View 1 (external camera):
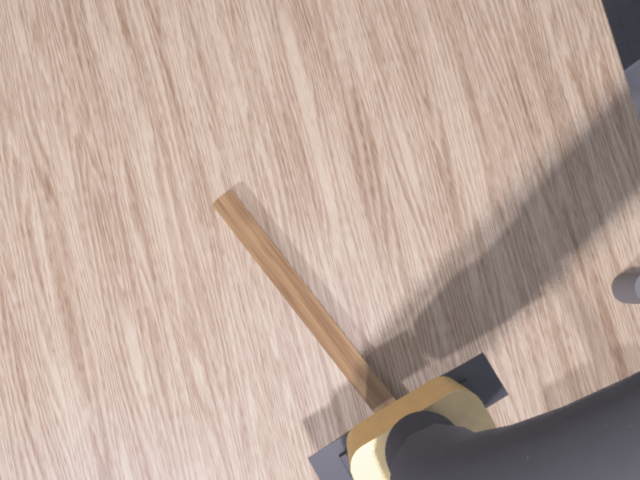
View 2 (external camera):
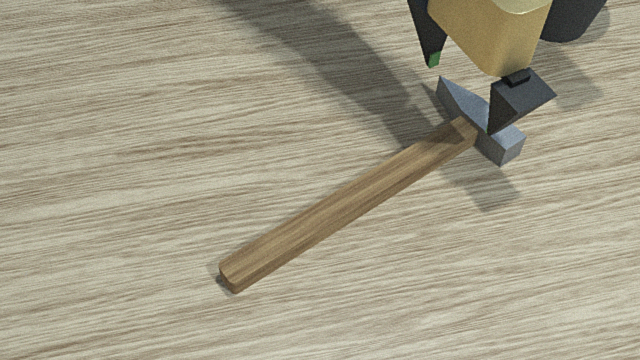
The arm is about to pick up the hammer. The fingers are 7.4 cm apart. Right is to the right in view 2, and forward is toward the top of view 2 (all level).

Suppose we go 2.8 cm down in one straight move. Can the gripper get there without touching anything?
Yes.
